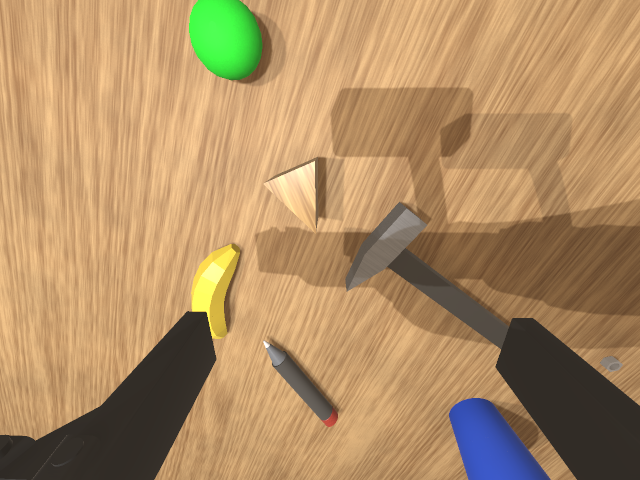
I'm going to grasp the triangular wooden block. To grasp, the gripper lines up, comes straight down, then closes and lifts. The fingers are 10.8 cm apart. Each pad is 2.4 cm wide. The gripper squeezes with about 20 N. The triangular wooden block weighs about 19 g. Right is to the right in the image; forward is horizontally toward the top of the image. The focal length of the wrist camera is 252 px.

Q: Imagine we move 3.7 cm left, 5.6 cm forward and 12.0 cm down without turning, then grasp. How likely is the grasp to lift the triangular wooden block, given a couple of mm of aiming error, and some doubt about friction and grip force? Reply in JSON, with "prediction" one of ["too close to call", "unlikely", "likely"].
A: {"prediction": "too close to call"}

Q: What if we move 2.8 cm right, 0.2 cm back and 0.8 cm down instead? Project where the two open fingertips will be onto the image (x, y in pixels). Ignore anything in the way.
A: (288, 328) and (560, 334)

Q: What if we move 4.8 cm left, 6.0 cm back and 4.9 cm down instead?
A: (187, 352) and (352, 357)

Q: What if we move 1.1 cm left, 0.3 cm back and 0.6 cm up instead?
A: (175, 353) and (478, 361)

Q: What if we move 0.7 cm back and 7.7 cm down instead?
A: (263, 261) and (425, 263)

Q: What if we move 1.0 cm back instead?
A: (216, 356) and (495, 364)

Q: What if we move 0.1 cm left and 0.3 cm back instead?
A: (211, 342) and (499, 349)

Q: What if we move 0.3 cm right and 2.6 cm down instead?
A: (242, 297) and (474, 301)

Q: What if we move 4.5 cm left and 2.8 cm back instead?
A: (118, 386) and (372, 394)
